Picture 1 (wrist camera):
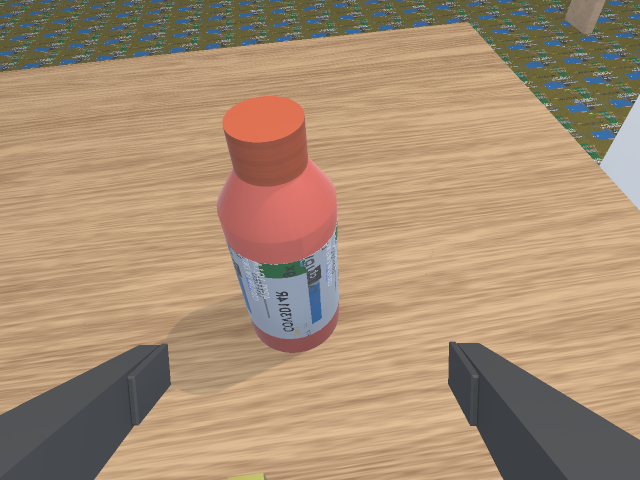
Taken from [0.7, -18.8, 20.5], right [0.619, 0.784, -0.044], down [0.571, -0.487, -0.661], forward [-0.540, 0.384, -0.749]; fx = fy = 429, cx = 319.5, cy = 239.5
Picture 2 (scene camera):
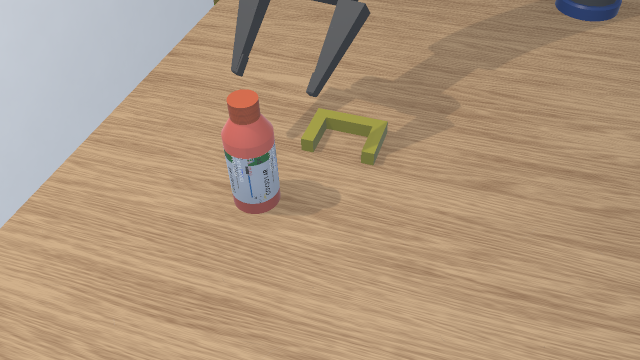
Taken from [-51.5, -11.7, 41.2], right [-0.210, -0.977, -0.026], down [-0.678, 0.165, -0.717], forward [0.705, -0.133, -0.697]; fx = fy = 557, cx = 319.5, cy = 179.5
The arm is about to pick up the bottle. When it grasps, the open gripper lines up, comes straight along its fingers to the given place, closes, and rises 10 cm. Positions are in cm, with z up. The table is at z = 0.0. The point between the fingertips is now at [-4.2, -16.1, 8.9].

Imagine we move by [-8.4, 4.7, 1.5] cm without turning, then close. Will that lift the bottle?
Yes

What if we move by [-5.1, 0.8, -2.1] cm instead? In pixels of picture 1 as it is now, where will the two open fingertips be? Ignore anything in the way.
[148, 282] and [349, 280]

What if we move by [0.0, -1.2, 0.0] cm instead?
[131, 389] and [419, 388]
